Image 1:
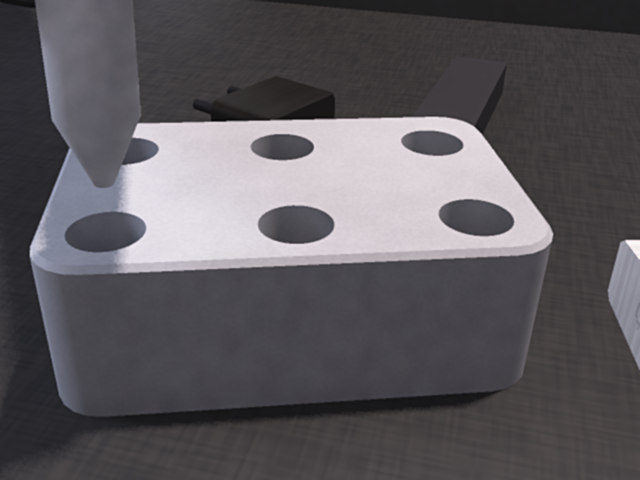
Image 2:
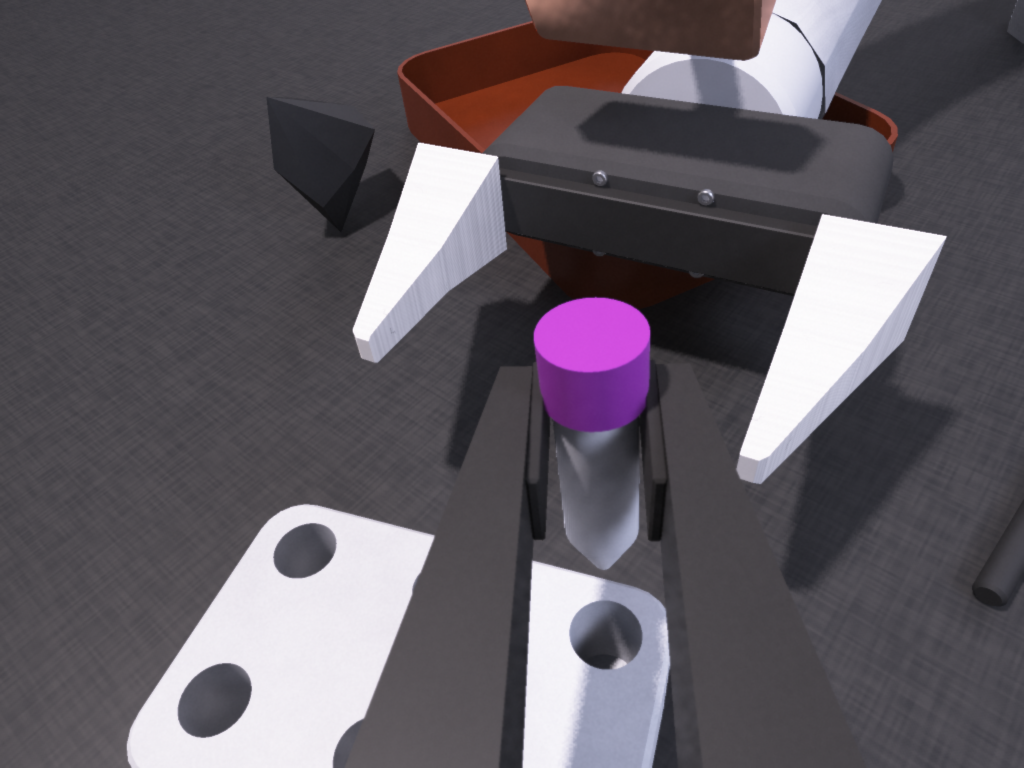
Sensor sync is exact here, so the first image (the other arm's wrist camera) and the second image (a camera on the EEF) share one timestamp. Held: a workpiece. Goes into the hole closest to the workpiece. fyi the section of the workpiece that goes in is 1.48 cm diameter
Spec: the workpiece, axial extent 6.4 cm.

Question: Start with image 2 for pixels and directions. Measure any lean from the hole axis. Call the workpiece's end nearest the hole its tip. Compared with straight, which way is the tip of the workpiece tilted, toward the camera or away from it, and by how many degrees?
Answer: Toward the camera, 2°
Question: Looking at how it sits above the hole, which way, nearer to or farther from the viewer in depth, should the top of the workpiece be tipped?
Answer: Toward the viewer
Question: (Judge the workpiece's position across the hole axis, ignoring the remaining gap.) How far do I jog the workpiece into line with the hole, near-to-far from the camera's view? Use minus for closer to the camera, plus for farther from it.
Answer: -8.8 mm
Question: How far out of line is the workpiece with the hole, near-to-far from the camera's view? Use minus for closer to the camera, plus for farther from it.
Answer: +8.8 mm
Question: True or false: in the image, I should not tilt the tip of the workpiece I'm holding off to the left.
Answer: False
